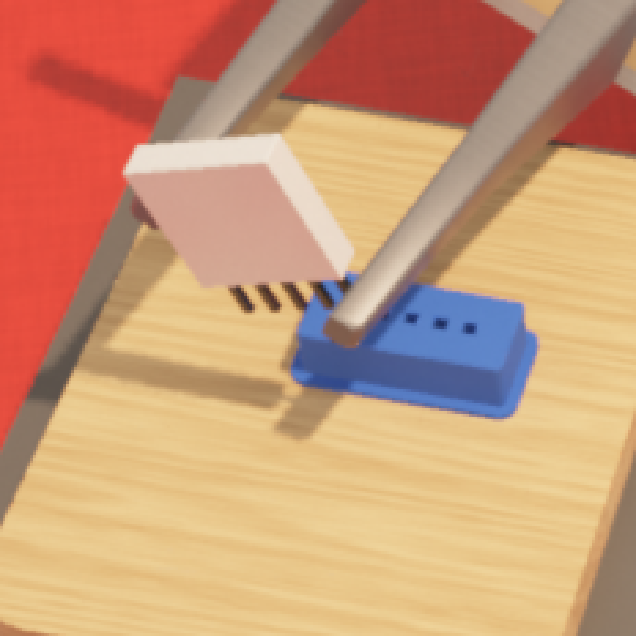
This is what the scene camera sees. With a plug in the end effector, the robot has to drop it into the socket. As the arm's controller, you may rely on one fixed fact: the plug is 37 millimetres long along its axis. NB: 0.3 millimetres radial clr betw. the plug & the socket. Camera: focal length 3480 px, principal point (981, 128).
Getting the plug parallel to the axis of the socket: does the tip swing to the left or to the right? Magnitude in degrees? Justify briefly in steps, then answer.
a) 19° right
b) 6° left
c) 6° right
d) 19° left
Tip at (303, 307)
30 mm back along its center line: (220, 182)
If it were straight, that would be at (284, 185)
The difference has a component of 64.5 px to the left
At about 6.49 px/mm, that's 64.5 / 6.49 = 9.9 mm
Its upper end leans asin(9.9 / 30) = 19° that way, so its tip points to the right
Answer: d

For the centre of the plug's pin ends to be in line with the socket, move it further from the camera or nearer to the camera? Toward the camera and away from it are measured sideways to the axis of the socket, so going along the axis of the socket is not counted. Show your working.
Tip at (303, 307), socket at (410, 317)
Gap along the axis ≈ 14.5 mm
Pushed straight in, it lands at (312, 363)
Its miss has a component of 31.3 px nearer to the camera
Scale that way ≈ 4.61 px/mm
Offset = 31.3 / 4.61 = 6.8 mm
Answer: Further

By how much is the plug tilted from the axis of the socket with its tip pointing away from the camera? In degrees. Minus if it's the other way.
-9

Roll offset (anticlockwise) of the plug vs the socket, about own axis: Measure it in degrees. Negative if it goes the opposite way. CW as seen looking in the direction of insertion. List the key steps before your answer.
Across its tip, its midline runs from (246, 310) to (361, 304)
Matched to the socket, that would run from (246, 312) to (361, 302)
So it's rolled about 1° clockwise
Answer: -1

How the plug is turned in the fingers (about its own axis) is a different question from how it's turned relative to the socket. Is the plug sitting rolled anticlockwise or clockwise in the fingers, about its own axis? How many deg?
15° anticlockwise

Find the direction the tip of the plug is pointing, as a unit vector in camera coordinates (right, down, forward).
[0.31, 0.69, 0.66]

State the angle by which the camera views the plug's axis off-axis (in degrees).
52

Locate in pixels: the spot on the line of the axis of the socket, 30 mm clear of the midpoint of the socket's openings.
(397, 199)

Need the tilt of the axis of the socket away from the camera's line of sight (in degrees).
40
